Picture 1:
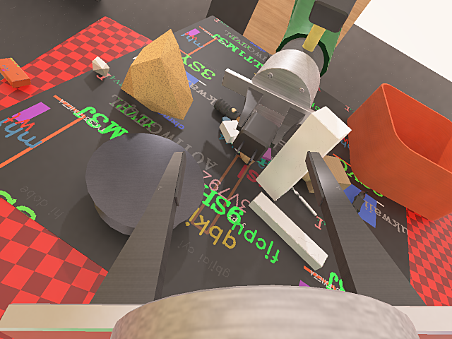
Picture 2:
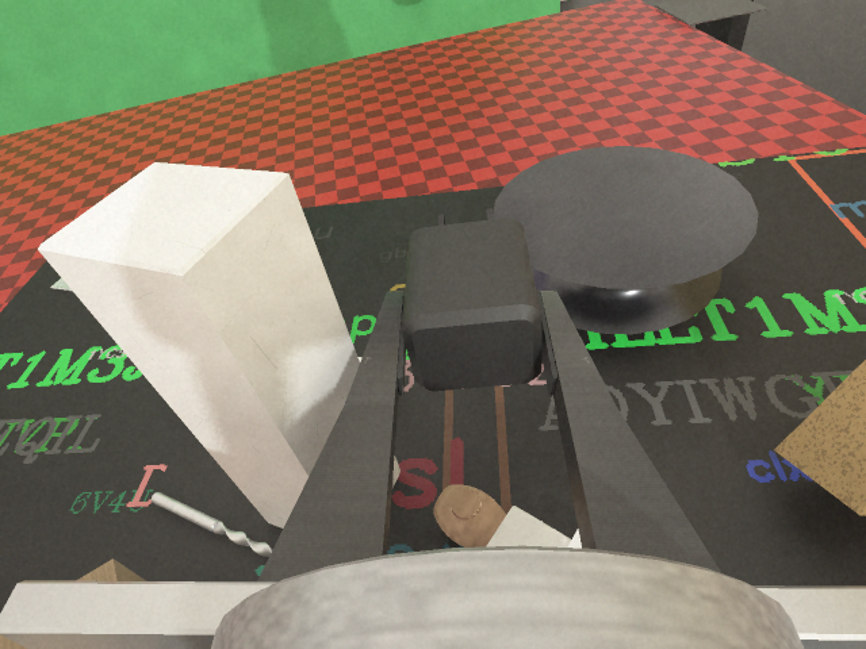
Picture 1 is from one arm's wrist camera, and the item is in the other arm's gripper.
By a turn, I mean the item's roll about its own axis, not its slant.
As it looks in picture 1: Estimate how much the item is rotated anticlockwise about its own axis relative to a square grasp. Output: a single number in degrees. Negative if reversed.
-8
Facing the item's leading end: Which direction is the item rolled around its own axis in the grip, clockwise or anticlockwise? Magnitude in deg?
clockwise, 8°
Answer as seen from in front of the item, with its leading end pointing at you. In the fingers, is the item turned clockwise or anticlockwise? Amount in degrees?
clockwise, 8°
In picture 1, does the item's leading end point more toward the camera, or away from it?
toward
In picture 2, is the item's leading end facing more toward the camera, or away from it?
away
